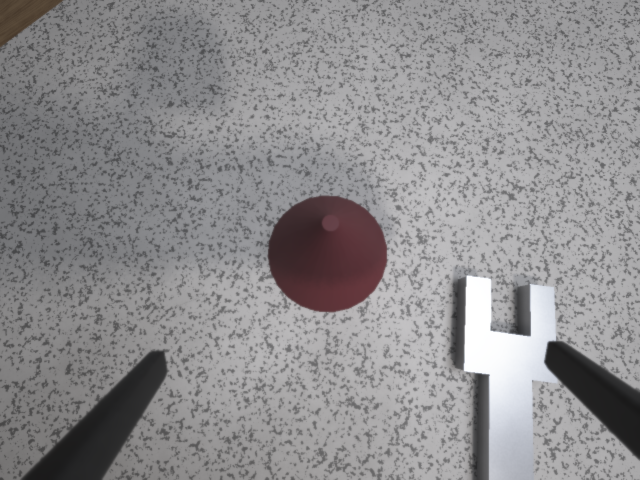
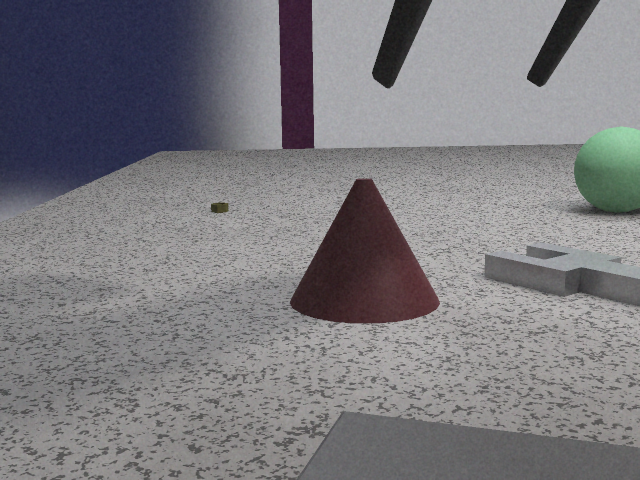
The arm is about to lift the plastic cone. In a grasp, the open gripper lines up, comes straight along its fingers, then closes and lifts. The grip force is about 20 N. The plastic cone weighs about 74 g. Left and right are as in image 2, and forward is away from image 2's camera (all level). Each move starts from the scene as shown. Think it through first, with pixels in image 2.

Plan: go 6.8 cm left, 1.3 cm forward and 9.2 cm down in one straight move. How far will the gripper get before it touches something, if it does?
Path of the gripper's tip: [467, 83] to [301, 298]
Height above the table: 9.9 cm to 0.7 cm
After 9.7 cm, a finger hits the plastic cone at [404, 252].
Answer: About 9.7 cm

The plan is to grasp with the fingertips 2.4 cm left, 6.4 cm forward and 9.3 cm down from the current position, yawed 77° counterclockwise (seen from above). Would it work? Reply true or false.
Open fingertips: [334, 253] and [460, 293]
Their height above the table: 0.7 cm
Way in: clear.
The fingers overlap it by 0.5 cm from their tips.
They only catch its edge, so the first finger pushes it aside.
Answer: false
